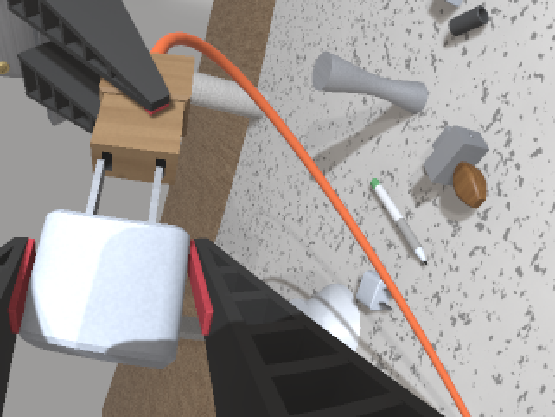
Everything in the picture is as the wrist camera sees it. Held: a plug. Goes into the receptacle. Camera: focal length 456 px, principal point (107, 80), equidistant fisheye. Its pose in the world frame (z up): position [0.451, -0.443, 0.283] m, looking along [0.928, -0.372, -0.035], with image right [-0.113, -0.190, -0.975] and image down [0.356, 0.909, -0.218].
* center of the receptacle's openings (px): (133, 165)
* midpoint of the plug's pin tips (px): (130, 169)
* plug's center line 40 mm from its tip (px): (96, 350)
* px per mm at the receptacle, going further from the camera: 2.5
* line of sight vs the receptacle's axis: 53.5 deg
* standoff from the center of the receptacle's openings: 5.0 mm
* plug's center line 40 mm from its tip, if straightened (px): (91, 344)
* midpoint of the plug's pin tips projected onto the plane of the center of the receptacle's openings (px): (133, 151)

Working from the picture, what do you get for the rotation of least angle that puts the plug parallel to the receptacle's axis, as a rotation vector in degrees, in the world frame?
[2, 1, 7]

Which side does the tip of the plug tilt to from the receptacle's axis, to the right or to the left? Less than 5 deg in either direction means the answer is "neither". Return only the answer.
neither

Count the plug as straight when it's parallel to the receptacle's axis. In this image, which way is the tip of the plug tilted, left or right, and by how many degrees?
Left, 1.7 degrees

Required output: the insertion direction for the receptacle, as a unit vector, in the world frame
[0.41, -0.91, -0.07]

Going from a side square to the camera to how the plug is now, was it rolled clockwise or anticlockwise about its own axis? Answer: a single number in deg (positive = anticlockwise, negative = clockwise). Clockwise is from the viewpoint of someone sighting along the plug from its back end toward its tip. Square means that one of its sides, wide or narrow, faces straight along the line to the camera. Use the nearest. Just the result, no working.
+4.2

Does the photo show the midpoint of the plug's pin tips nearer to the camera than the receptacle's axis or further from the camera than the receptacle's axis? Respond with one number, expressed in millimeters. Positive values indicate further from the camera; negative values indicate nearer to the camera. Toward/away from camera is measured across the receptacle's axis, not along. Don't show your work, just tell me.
-5.0

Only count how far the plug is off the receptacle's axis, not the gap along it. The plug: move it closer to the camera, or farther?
Farther

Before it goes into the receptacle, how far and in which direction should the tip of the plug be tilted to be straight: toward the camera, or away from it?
7.4° away from the camera

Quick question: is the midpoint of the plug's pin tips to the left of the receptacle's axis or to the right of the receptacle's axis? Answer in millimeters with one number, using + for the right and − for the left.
-0.6

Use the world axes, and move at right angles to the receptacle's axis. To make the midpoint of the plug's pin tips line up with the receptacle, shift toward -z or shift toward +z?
-z

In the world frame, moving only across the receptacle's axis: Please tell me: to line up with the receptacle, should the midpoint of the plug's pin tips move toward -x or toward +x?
+x
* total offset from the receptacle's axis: 5.0 mm
